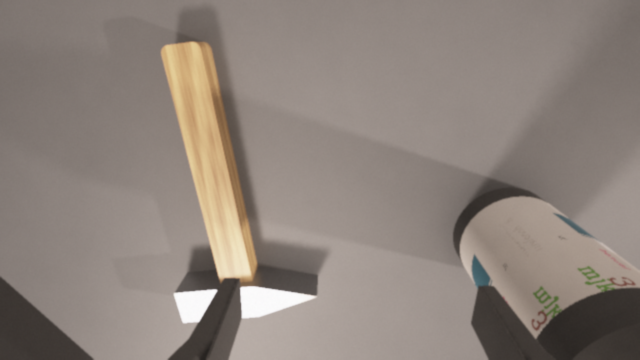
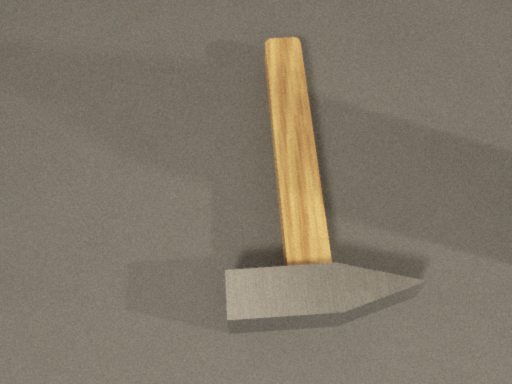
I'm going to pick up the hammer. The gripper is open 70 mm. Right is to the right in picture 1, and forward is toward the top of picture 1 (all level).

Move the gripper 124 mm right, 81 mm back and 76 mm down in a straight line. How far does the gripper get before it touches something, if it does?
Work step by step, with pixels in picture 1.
Path of the gripper's tip: [357, 300] to [563, 334]
Height above the table: 133 mm to 57 mm
After 52 mm, a finger hits the bottle at [576, 356].
Answer: About 52 mm
